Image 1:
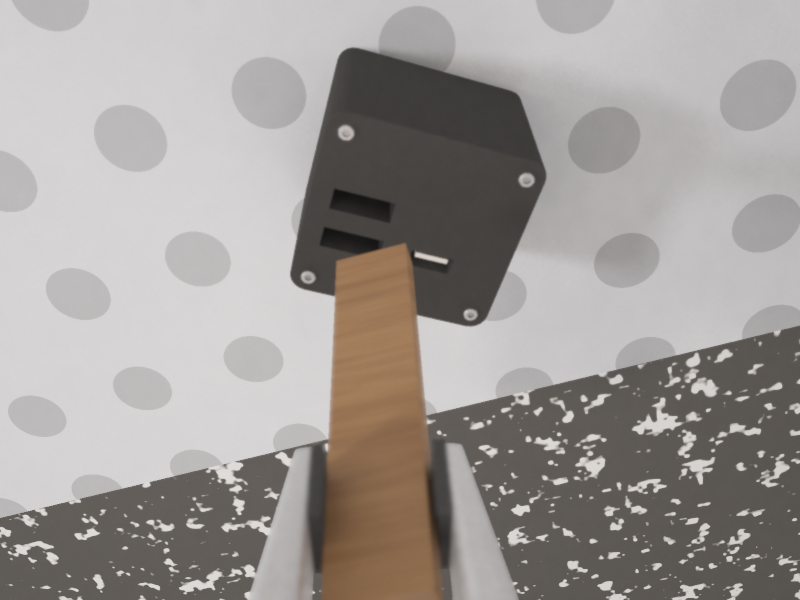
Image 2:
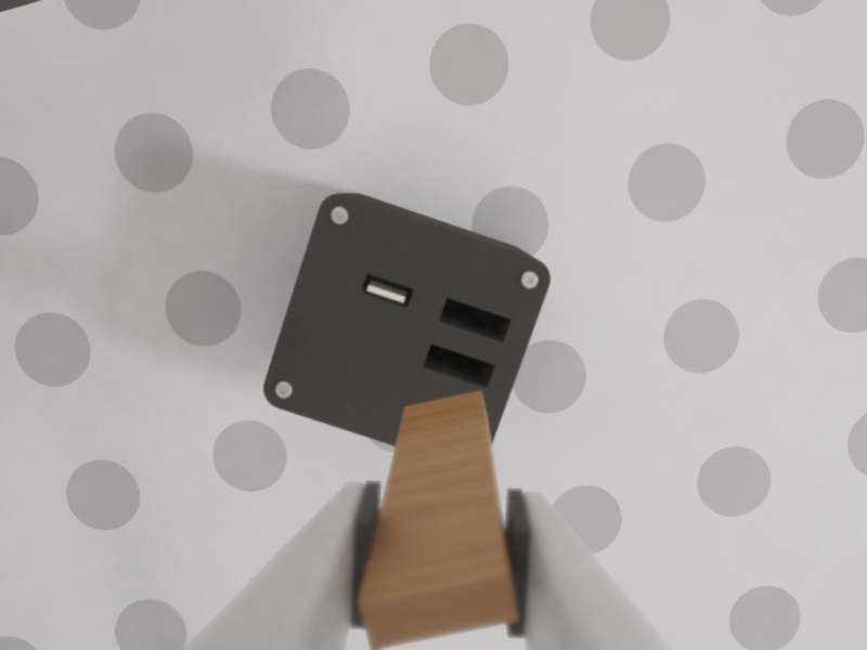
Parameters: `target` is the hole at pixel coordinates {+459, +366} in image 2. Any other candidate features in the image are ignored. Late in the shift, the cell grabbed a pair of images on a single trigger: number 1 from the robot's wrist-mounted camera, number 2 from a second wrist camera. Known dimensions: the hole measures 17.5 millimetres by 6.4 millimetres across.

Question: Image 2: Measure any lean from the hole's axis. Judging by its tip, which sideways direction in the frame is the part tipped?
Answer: Right
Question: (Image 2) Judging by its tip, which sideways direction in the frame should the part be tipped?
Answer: Left
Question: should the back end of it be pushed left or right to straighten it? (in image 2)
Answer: right
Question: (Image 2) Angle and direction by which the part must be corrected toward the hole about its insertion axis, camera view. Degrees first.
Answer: 31.5° clockwise
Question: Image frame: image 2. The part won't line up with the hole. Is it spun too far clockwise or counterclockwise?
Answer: It's spun 31.5° too far counterclockwise.
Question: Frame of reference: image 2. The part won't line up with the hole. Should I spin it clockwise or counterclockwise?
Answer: Spin it 31.5° clockwise.
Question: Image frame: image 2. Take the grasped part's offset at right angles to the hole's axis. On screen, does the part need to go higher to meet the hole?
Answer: Yes
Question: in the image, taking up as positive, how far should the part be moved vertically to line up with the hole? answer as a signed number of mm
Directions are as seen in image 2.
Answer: +3 mm
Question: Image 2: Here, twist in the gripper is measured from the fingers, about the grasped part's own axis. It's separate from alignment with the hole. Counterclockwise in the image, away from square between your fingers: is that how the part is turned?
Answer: Yes
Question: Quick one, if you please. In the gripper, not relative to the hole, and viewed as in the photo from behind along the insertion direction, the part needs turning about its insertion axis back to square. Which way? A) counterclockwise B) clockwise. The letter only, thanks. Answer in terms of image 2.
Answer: B
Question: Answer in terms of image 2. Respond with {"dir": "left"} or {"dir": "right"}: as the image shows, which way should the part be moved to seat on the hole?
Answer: {"dir": "right"}
